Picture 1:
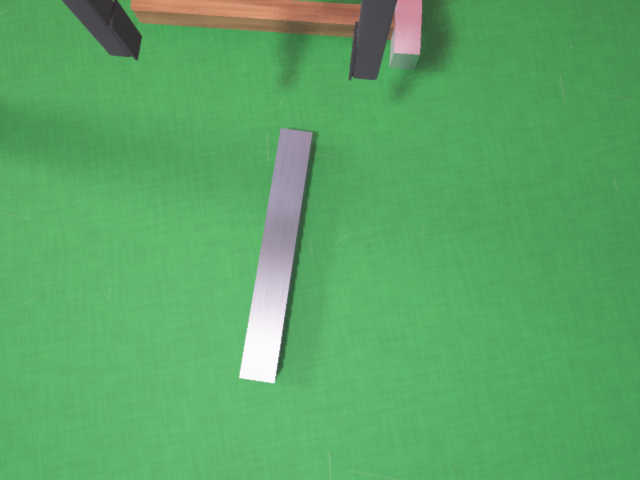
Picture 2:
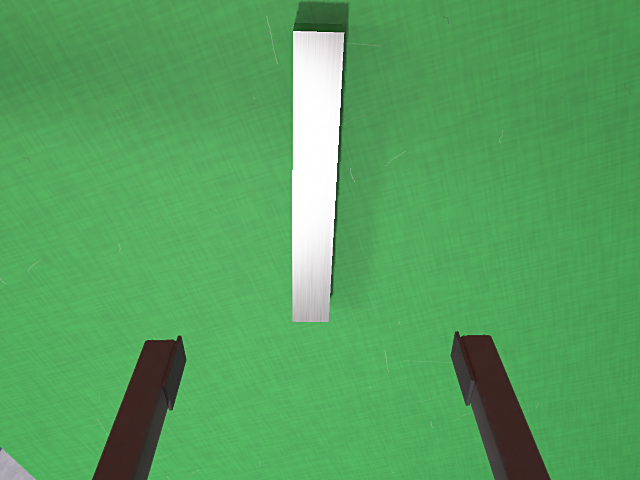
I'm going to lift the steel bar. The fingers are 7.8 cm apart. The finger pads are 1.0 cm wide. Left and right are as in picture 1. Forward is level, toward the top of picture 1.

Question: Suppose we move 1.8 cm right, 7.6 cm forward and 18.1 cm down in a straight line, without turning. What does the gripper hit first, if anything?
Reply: Nothing
